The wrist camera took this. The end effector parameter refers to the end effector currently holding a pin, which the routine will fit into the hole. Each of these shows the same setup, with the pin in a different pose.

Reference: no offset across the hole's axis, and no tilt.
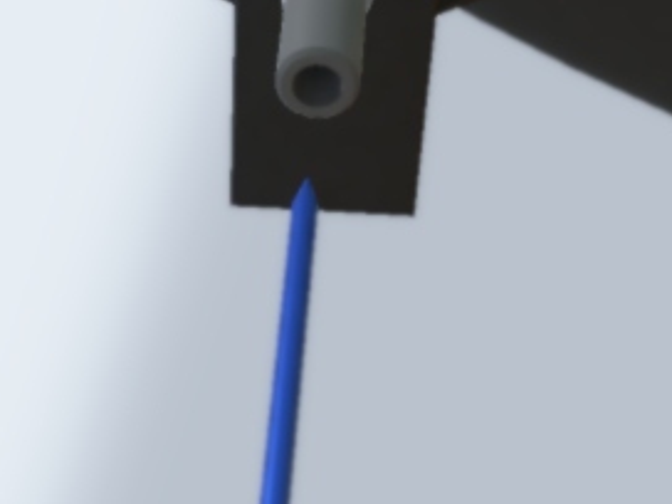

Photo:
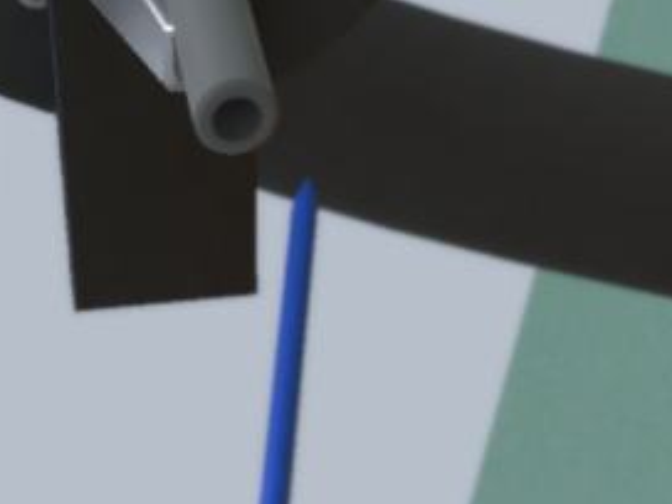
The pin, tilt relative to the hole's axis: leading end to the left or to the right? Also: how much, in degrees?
14 deg right

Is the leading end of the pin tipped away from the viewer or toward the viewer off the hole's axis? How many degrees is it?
2 deg toward
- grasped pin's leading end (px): [307, 179]
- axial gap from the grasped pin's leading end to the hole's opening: 8.4 mm

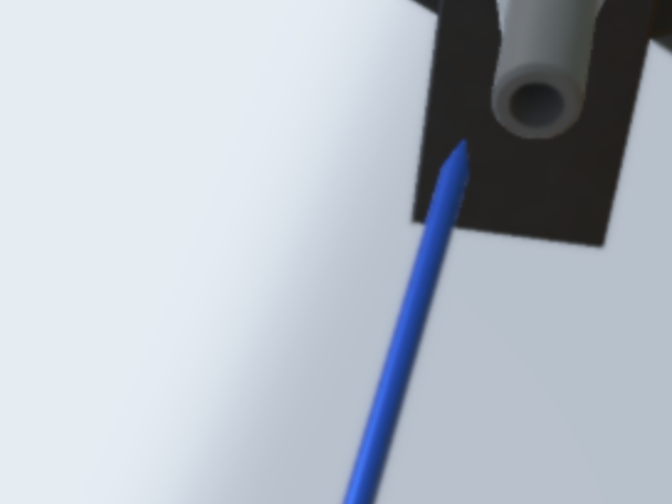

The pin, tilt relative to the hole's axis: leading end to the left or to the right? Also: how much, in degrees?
4 deg right

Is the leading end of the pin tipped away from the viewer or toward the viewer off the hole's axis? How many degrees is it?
6 deg toward
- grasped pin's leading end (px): [464, 141]
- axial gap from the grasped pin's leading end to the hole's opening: 6.0 mm

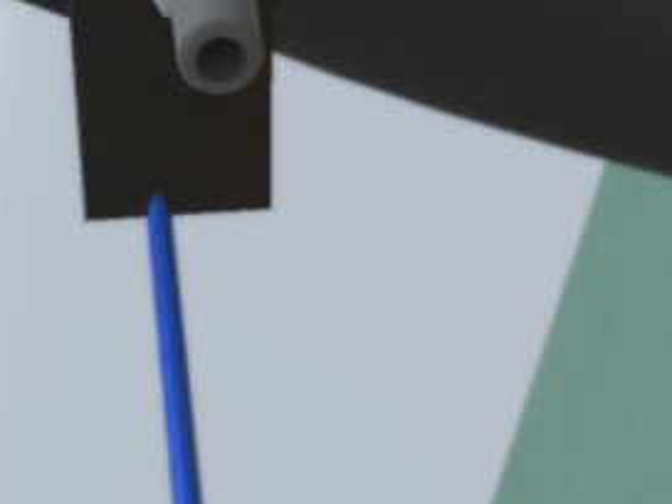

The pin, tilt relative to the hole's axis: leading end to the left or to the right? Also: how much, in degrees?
0 deg

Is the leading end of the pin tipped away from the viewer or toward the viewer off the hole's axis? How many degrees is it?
0 deg
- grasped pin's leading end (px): [156, 193]
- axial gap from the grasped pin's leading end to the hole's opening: 8.3 mm

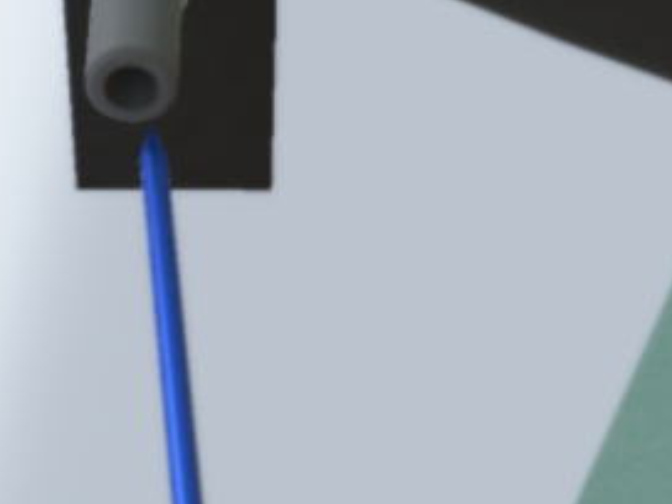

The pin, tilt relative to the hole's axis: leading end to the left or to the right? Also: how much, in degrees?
6 deg left

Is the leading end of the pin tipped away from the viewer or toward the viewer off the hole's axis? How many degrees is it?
2 deg toward
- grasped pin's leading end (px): [150, 128]
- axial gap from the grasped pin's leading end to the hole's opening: 0.2 mm

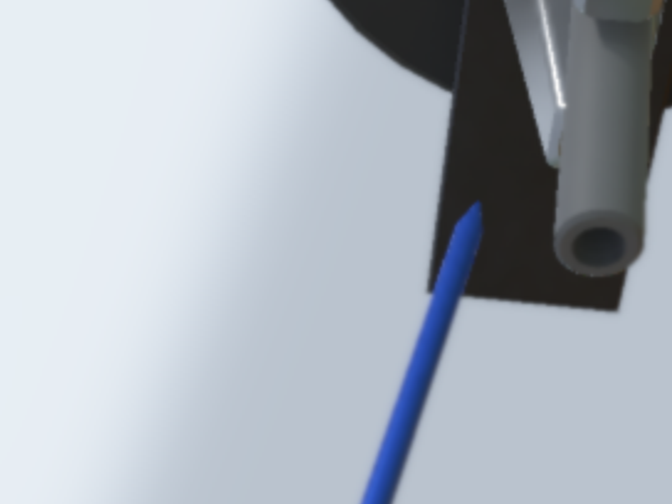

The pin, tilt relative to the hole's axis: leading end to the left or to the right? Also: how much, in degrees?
8 deg right

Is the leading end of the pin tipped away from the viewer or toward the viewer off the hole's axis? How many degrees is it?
2 deg away
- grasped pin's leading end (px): [478, 203]
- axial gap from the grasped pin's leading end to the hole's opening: 0.2 mm
